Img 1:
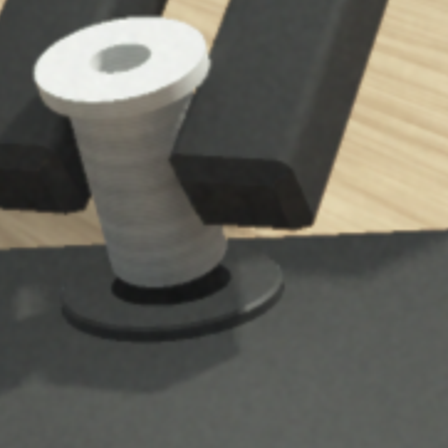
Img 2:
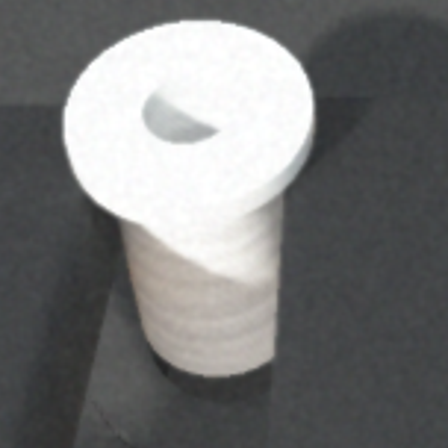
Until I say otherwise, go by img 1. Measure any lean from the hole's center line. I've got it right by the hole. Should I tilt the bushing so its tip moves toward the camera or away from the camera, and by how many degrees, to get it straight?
Tip toward the camera, 10°

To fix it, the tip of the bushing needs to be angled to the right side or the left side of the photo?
It needs to be angled to the left side.

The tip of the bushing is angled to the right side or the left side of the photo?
It is angled to the right side.

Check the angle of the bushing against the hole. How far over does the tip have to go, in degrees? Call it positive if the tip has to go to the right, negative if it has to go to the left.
-5°
